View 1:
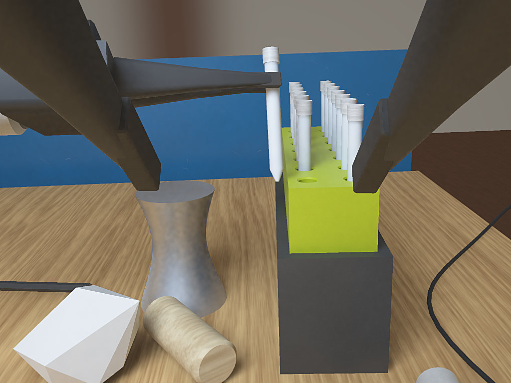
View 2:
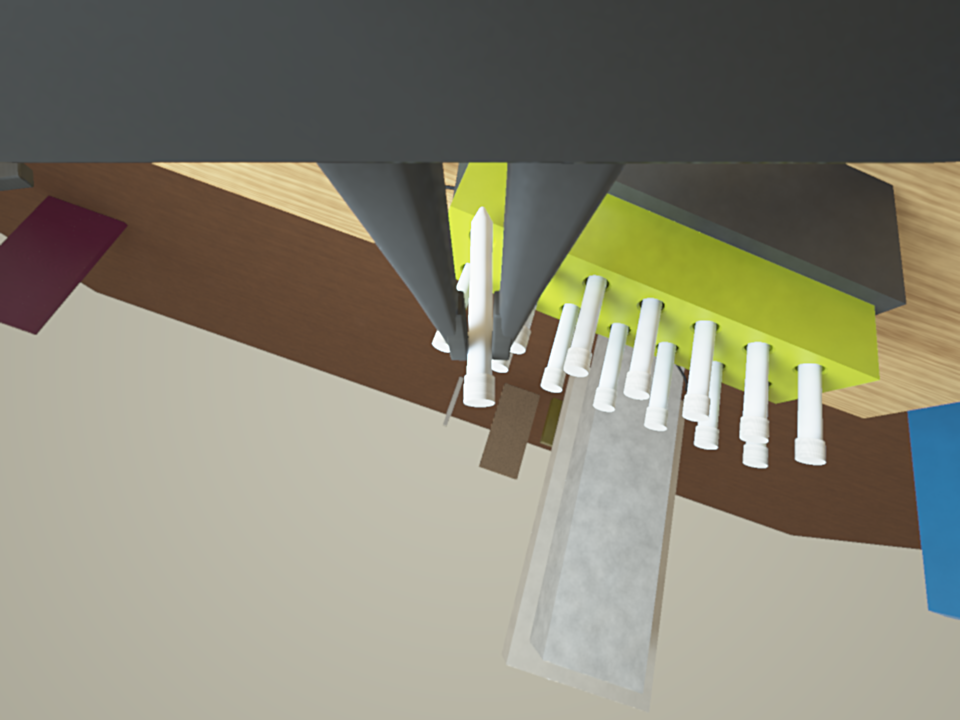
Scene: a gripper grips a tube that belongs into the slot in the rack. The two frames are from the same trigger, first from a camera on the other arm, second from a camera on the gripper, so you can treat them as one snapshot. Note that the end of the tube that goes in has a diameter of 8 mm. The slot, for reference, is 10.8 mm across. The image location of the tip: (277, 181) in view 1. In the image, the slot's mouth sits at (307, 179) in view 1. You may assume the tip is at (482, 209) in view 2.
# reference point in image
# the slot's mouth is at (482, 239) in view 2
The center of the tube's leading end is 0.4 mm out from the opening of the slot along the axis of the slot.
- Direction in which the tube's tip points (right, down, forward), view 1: [0.05, 1.00, 0.00]
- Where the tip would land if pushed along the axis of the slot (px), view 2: (483, 208)
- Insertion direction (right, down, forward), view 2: [0.30, -0.88, 0.36]
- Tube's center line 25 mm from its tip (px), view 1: (275, 138)

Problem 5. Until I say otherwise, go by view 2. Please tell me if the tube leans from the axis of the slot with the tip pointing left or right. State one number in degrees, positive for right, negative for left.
-17

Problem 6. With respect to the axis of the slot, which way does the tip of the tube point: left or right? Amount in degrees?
17° left

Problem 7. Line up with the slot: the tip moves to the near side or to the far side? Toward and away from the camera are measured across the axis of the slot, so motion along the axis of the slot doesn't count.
Far side
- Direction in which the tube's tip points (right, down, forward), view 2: [0.02, -0.94, 0.34]
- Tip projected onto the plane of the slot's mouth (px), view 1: (277, 182)
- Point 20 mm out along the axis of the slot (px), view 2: (467, 276)
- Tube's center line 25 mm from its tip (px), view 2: (481, 263)

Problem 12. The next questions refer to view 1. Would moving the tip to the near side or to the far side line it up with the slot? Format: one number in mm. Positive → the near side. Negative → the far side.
-4.0

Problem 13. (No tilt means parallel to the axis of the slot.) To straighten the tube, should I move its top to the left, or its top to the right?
Top to the right

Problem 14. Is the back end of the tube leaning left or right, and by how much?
Left, 2°

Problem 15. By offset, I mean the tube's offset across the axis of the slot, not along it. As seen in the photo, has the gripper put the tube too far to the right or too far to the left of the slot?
It has put it too far to the left.

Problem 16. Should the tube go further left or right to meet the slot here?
right
